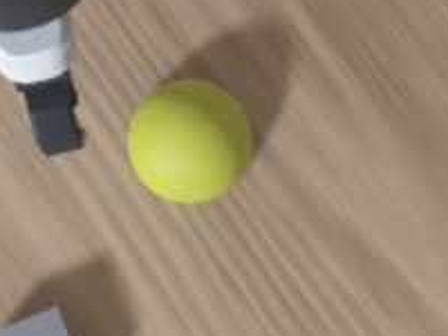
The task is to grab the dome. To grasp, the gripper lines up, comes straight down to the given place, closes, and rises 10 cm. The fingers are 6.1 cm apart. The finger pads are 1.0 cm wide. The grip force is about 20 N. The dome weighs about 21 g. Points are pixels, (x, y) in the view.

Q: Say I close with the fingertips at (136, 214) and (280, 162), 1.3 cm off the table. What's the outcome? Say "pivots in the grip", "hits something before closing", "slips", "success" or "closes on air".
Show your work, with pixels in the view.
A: Way in: clear.
The fingers overlap it by 0.5 cm from their tips.
They meet a corner or a slope.
That's too steep for friction to hold.
Answer: slips
